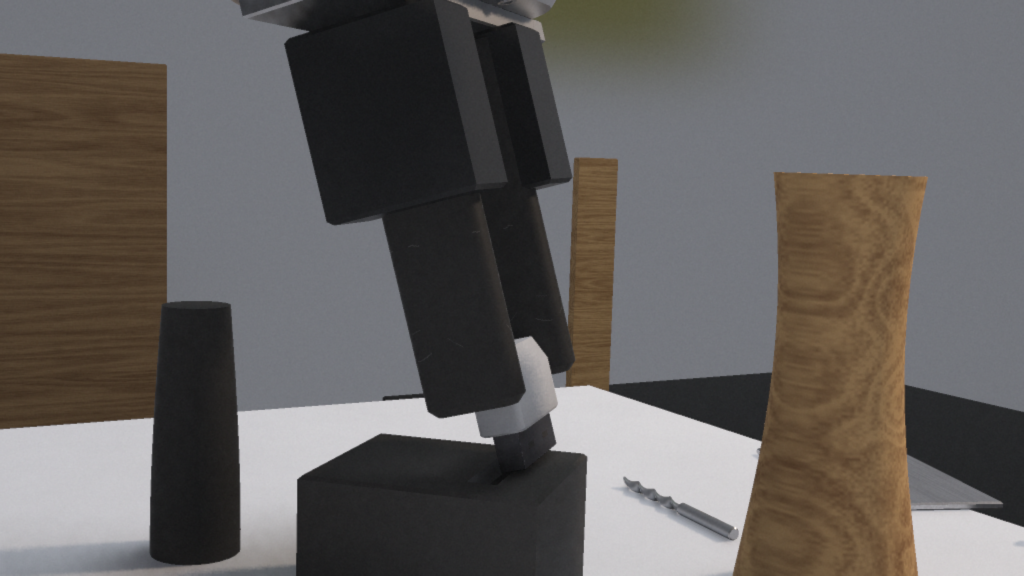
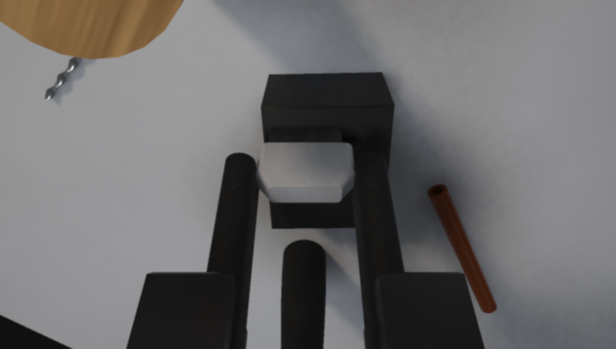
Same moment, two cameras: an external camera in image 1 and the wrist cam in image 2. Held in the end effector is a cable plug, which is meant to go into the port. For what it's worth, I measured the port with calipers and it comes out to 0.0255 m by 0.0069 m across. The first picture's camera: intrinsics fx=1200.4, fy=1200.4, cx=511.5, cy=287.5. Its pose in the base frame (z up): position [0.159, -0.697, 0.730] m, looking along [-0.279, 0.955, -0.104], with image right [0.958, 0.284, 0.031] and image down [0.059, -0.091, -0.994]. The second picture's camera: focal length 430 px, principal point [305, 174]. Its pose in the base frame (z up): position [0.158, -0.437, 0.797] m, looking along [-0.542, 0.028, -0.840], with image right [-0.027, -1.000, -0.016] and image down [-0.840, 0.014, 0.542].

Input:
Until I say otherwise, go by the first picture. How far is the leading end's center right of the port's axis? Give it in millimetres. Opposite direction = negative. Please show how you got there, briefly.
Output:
Leading end at [530, 458], port at [498, 469]
Gap along the axis ≈ 1.1 mm
Pushed straight in, it lands at [529, 463]
Its miss has a component of 30.8 px right
Scale that way ≈ 4.36 px/mm
Offset = 30.8 / 4.36 = 7.1 mm
=> 7.1
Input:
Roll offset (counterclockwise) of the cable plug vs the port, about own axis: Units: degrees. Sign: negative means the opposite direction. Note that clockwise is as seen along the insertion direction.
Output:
-2
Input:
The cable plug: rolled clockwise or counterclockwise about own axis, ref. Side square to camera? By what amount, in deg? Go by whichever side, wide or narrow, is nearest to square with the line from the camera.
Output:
20° clockwise
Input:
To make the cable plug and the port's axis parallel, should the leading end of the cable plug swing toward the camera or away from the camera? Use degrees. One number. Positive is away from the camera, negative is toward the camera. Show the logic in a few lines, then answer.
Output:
If it were straight, the cable plug would be seen about 76° from end-on
It's seen about 80° from end-on
Its back end leans 80 - 76 = 4° away from the camera, so its leading end points toward the camera
=> 4
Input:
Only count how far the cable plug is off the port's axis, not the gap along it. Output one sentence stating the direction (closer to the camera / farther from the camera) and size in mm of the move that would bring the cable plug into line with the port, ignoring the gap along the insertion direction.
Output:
Move it 6.8 mm closer to the camera.
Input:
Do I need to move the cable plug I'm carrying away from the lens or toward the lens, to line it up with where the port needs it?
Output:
I need to move it toward the lens.
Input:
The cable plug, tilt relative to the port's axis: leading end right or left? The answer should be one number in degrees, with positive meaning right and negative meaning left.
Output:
15
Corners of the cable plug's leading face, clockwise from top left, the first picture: [501, 474], [533, 448], [556, 444], [526, 469]
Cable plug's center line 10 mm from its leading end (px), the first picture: [520, 416]
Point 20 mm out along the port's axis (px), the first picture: [501, 382]
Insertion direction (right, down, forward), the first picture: [-0.03, 0.99, 0.10]
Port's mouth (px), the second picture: [329, 145]
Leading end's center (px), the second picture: [305, 135]
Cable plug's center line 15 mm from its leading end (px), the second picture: [305, 166]
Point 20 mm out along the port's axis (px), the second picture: [331, 176]
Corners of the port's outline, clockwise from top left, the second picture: [293, 137], [365, 136], [364, 153], [294, 154]
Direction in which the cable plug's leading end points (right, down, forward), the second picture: [0.00, -0.75, 0.67]
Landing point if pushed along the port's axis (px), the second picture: [305, 133]
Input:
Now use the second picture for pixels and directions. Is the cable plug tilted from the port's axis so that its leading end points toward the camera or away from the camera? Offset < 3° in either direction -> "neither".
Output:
Toward
